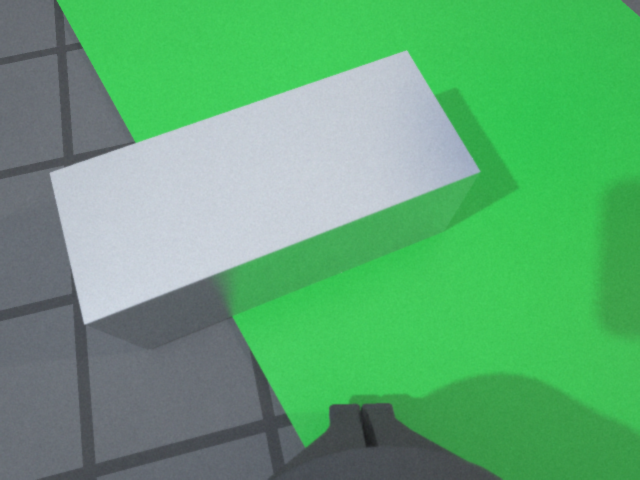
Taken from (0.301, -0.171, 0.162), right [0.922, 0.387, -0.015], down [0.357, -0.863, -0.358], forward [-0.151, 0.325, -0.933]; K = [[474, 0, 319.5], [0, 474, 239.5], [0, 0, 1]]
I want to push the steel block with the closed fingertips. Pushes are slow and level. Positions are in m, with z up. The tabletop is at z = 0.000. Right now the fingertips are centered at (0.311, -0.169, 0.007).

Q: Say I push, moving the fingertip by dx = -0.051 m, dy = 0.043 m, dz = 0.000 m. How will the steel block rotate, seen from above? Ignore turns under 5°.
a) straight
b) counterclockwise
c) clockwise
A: c

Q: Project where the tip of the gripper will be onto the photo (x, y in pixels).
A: (268, 244)

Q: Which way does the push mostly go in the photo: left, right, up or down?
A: up

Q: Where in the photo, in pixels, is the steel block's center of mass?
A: (272, 206)

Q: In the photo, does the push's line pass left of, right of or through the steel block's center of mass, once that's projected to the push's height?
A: Left of it
